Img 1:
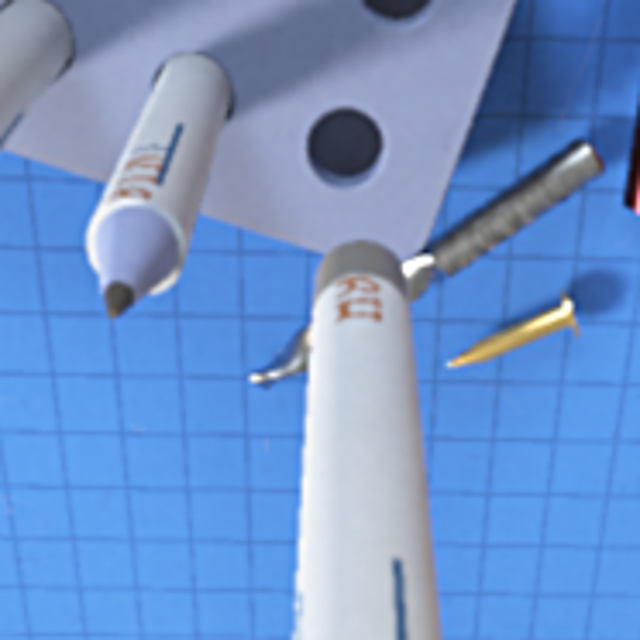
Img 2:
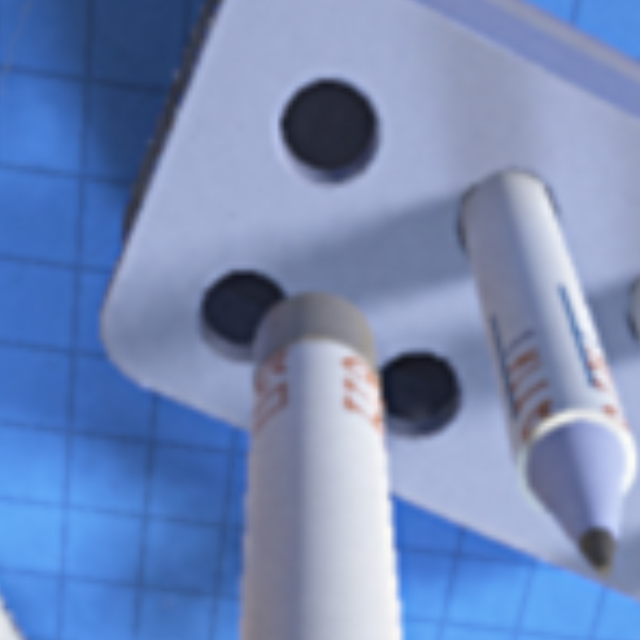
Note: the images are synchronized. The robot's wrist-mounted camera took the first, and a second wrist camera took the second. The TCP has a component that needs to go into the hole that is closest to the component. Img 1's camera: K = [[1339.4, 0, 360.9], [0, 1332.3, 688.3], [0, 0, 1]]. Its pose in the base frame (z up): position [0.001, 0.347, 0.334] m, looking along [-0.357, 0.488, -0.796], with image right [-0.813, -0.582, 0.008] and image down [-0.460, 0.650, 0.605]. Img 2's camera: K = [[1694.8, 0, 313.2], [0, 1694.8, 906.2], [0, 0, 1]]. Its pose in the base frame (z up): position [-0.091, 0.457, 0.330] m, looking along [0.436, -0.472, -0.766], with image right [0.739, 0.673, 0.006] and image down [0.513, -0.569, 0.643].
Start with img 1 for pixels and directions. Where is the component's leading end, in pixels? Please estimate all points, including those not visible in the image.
(361, 283)
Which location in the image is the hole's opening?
(346, 148)
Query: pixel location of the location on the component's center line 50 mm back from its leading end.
(364, 441)
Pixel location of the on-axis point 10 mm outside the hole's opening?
(346, 164)
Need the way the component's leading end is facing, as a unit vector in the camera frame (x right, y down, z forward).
[-0.01, -0.60, 0.80]
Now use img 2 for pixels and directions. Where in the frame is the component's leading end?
(314, 347)
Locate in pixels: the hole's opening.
(327, 133)
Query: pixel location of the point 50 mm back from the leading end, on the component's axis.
(318, 565)
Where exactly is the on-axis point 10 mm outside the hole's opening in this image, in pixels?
(328, 153)
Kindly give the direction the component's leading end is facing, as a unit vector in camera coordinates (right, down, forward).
[-0.01, -0.64, 0.77]
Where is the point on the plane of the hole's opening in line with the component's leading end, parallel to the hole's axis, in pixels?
(311, 144)
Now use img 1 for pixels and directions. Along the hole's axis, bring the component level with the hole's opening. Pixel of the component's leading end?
(358, 138)
